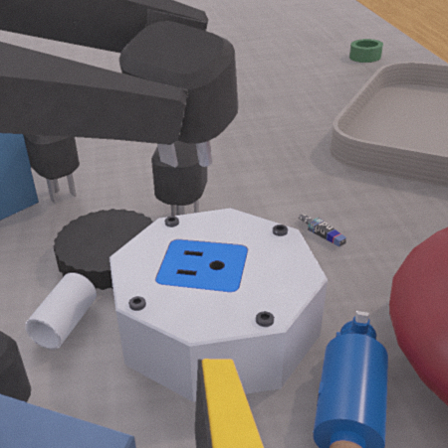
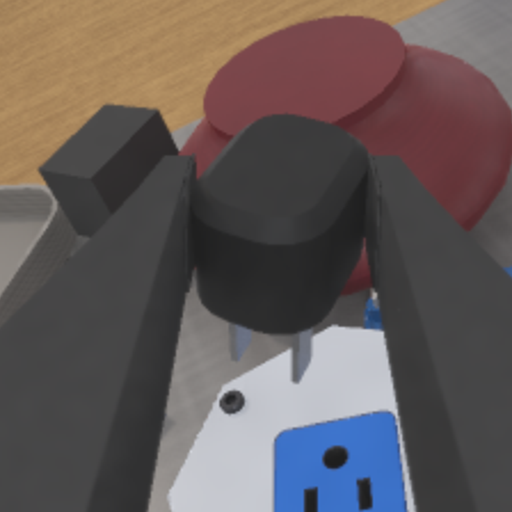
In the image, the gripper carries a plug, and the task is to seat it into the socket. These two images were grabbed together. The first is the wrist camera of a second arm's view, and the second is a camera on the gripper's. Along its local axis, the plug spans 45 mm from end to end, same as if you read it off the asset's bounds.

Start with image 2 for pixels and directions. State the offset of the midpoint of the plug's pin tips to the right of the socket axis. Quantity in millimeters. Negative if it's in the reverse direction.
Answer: +2.1
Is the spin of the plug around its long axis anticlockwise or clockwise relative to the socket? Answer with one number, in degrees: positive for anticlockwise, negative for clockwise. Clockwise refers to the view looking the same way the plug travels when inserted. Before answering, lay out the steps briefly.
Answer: Across its bottom, its midline runs from [249, 332] to [315, 354]
Matched to the socket, that would run from [245, 343] to [318, 343]
So it's rolled about 24° clockwise
Answer: -24
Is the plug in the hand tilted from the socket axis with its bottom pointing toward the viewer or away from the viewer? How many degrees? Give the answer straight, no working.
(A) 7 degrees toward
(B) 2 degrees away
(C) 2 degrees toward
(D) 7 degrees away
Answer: D
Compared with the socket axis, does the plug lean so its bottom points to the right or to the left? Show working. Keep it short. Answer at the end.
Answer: Bottom at [281, 343]
30 mm back along its center line: [282, 228]
If it were straight, that would be at [229, 233]
The difference has a component of 48.9 px to the right
At about 5.67 px/mm, that's 48.9 / 5.67 = 8.6 mm
Its top leans asin(8.6 / 30) = 17° that way, so its bottom points to the left
Answer: Left
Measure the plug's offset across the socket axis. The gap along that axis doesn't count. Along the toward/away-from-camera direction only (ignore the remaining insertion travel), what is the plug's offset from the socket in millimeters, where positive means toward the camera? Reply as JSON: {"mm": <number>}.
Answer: {"mm": 2.6}
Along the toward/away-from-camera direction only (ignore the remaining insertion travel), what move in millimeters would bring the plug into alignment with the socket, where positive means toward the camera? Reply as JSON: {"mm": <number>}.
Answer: {"mm": -2.6}
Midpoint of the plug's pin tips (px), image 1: [191, 156]
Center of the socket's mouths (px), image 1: [202, 263]
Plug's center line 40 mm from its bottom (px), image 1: [176, 60]
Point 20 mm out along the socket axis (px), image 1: [201, 223]
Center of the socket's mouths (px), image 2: [336, 478]
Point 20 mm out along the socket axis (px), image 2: [311, 427]
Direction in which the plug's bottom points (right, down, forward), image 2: [0.00, 0.78, 0.63]
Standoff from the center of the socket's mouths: 49.7 mm
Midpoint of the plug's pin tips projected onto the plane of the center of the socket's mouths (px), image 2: [348, 483]
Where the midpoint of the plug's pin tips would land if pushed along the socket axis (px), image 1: [196, 267]
